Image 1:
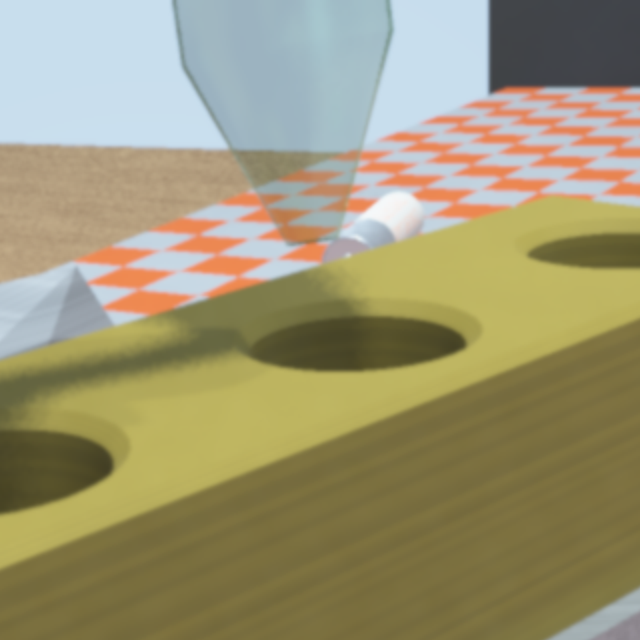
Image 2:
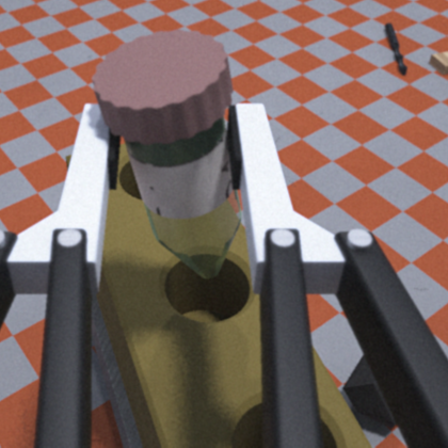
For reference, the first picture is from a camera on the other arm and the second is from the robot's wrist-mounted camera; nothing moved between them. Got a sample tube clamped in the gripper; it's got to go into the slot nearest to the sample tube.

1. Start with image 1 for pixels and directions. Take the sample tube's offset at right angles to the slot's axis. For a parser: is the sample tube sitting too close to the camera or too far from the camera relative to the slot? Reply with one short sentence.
It is too close to the camera.

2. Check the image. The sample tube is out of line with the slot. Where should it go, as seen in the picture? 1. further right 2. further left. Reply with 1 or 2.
1

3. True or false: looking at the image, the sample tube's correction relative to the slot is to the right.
True

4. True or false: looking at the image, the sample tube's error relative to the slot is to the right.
False

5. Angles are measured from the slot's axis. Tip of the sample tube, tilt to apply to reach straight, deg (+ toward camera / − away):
-10°

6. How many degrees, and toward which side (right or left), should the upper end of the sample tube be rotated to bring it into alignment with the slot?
5° to the right

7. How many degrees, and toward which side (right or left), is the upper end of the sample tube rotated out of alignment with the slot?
5° to the left

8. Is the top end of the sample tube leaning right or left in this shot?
Left.
